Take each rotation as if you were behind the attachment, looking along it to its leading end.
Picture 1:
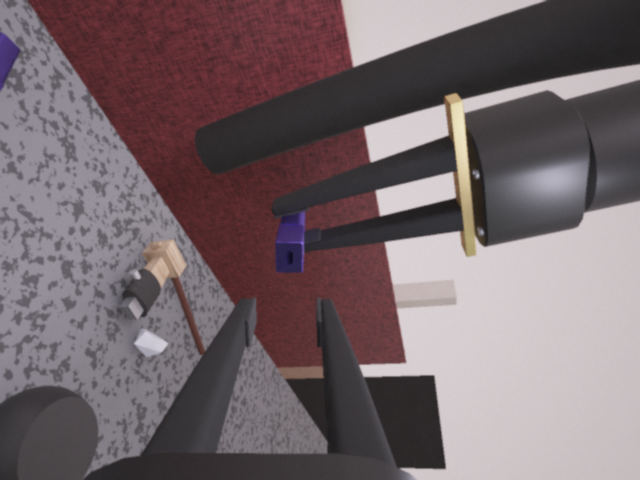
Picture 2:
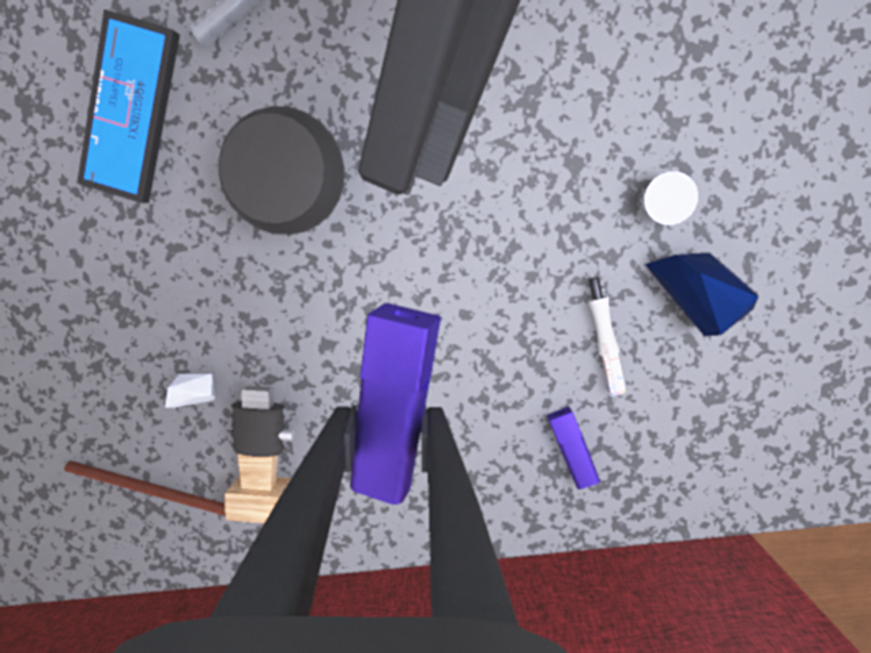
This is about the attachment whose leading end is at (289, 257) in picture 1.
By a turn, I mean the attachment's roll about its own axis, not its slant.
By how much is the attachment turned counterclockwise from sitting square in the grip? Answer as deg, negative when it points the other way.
18.3
